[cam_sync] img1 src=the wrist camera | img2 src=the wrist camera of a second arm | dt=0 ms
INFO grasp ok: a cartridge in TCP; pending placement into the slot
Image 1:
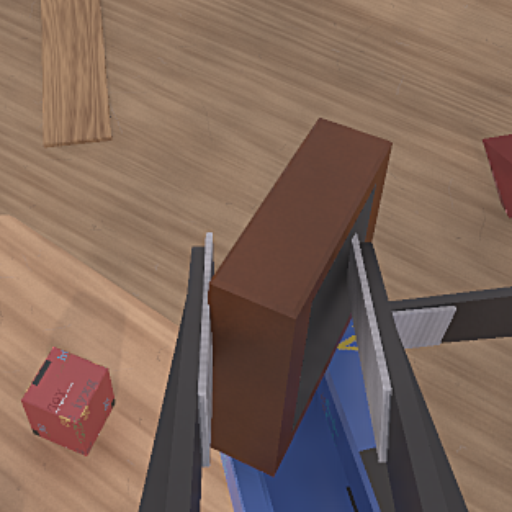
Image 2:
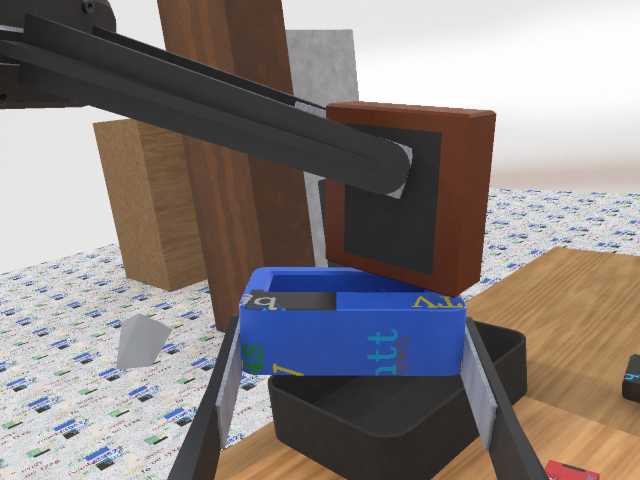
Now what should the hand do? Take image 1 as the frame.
Tilt the cartridge's tail end 4 degrees to the left, pivoting on its leading end. Turn it 40 degrees anticlockwise, as seen from its tail end. Shift the cartridge 3.8 mm to the right and 14.3 mm toward the viewer. Then slide it straight in.
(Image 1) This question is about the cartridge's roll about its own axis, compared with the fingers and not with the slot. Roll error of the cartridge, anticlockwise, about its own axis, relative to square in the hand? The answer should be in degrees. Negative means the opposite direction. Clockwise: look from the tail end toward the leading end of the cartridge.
-27
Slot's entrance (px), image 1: (302, 443)
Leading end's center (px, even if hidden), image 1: (286, 370)
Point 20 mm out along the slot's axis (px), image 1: (305, 386)
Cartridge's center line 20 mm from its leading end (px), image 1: (294, 309)
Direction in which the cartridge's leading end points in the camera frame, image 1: [-0.06, 0.76, 0.65]
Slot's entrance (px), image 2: (350, 281)
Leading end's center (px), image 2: (398, 271)
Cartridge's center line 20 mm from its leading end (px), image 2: (401, 208)
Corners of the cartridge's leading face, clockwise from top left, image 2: (329, 260), (354, 250), (475, 283), (453, 298)
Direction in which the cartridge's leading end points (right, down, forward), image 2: [-0.01, 0.95, 0.32]
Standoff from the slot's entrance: 3.4 mm
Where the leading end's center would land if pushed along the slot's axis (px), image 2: (398, 282)
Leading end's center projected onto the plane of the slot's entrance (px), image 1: (286, 379)
